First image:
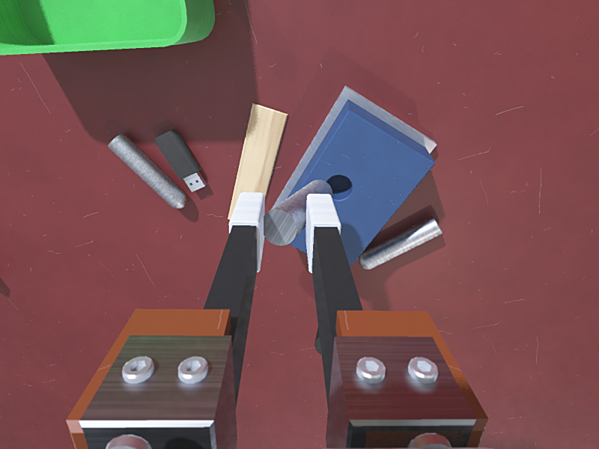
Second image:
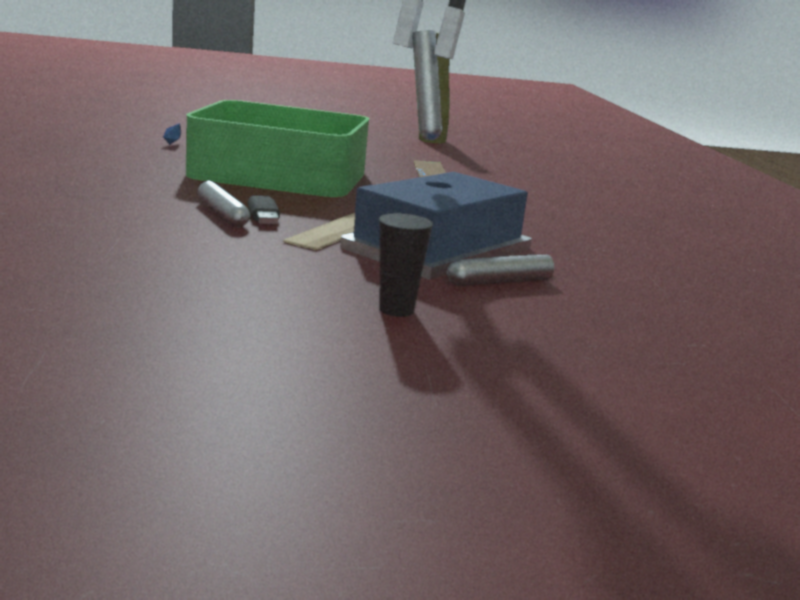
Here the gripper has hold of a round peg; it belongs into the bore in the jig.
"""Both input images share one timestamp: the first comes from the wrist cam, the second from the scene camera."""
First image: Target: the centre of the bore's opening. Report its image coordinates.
(338, 188)

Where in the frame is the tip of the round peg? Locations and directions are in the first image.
(321, 190)

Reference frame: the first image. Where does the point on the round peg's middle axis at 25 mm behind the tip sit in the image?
(308, 202)

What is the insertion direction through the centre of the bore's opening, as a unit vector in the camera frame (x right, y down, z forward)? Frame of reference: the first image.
[0.10, -0.49, 0.86]

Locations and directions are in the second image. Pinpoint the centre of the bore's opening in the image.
(439, 184)

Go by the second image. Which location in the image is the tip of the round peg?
(431, 140)

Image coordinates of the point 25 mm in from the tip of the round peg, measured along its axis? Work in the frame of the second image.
(428, 98)

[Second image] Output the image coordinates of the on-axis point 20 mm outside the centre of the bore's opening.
(442, 152)

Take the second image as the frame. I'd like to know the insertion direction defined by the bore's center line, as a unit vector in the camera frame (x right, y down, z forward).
[-0.10, 0.93, 0.34]

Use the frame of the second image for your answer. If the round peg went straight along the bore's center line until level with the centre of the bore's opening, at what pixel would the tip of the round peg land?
(426, 179)

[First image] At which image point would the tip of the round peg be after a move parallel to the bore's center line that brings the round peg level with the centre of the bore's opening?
(324, 173)

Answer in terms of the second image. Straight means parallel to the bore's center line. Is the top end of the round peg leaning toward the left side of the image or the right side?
Left side

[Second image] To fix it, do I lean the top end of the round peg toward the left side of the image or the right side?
Right side

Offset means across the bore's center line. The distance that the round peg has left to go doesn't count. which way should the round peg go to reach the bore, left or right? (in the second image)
right

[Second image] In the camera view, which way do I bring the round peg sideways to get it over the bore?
To the right

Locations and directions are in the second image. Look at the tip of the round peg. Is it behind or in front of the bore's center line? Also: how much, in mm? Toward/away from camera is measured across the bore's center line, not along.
10 mm behind

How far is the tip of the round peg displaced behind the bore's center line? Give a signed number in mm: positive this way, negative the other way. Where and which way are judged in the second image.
10

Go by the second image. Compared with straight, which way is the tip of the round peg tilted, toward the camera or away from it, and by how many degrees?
Toward the camera, 13°

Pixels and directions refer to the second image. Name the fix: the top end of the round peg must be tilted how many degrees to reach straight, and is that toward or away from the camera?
13 degrees toward the camera
